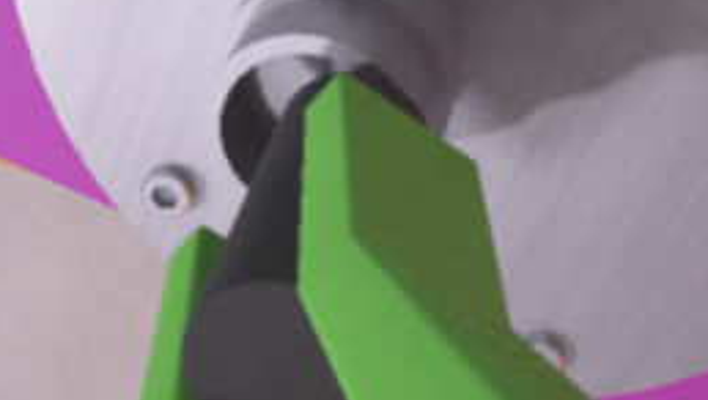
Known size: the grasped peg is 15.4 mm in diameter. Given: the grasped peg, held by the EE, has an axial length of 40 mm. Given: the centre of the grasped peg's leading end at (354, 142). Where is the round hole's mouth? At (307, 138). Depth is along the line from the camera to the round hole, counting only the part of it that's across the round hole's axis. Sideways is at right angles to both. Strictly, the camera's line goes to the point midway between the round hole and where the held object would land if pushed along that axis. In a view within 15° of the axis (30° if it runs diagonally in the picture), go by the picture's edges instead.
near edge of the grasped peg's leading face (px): (383, 78)
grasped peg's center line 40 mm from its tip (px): (278, 366)
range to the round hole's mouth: 15.2 cm
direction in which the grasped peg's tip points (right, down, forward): [0.09, -0.51, 0.86]
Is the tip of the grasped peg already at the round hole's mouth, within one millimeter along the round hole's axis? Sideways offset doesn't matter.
yes
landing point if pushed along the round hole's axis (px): (355, 140)
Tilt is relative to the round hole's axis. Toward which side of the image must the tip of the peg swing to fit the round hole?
Right
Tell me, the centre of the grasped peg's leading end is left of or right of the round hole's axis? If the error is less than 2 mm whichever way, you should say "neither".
right
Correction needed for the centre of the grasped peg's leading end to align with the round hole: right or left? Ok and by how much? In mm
left, 4.4 mm
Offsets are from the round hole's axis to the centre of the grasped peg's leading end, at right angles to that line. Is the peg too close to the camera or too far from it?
Too close
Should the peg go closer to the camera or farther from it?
Farther
